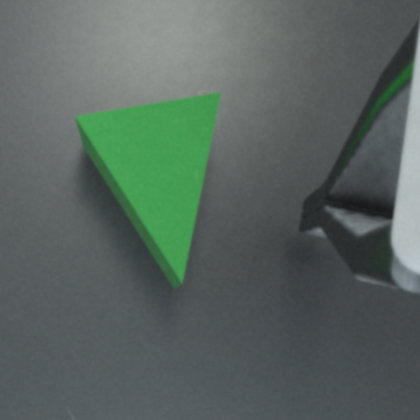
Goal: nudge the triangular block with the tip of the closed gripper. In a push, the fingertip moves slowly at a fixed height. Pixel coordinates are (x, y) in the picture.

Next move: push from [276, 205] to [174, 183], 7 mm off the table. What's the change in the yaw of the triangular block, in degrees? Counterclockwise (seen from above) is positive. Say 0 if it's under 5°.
0

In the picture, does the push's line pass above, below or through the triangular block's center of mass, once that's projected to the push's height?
Through it

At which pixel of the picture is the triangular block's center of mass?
[156, 174]
